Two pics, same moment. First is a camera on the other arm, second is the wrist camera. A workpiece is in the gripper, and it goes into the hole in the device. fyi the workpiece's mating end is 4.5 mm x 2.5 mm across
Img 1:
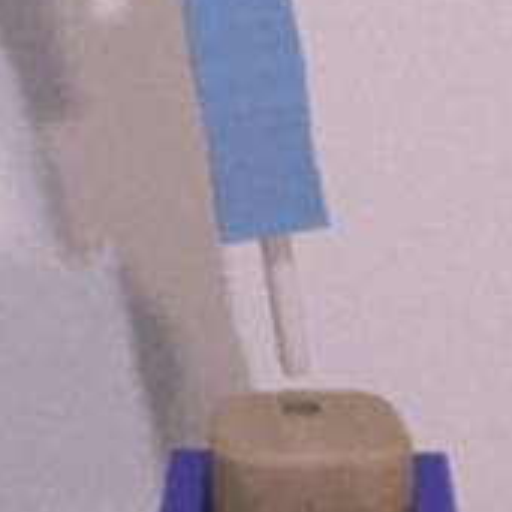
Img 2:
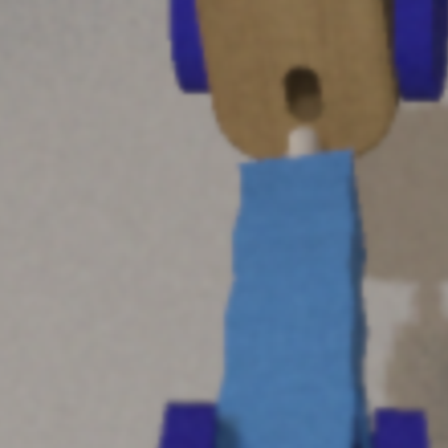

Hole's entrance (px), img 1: (300, 407)
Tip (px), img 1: (296, 371)
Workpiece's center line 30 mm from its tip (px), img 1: (238, 14)
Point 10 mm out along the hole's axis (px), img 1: (299, 286)
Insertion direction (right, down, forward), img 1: [0.01, 0.99, 0.13]
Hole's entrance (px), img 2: (303, 94)
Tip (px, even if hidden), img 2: (305, 148)
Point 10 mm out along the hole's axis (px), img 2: (283, 145)
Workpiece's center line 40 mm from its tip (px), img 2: (297, 374)
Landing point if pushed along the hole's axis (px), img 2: (309, 137)
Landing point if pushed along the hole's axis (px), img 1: (296, 395)

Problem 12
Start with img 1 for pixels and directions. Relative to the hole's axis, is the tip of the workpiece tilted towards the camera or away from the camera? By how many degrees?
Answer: Away, 3°

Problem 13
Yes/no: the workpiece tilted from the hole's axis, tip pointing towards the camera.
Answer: No

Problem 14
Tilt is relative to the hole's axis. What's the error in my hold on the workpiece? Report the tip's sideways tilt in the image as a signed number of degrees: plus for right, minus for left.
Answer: 8°

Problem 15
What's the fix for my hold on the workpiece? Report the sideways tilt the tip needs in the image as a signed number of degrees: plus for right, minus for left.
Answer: -8°

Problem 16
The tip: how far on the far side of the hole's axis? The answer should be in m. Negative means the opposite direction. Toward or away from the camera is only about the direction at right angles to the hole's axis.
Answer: +0.0039

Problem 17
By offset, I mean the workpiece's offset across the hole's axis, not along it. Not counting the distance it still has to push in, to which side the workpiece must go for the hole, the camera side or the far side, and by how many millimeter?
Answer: To the camera side, 3.9 mm.

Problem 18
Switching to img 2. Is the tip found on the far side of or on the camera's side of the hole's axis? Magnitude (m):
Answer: Far side, 0.0035 m
